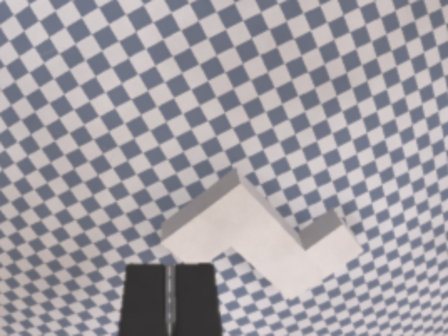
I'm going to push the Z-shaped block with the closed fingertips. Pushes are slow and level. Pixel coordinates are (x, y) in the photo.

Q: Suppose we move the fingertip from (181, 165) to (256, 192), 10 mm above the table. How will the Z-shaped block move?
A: It slides, and turns clockwise by about 20° (seen from above).
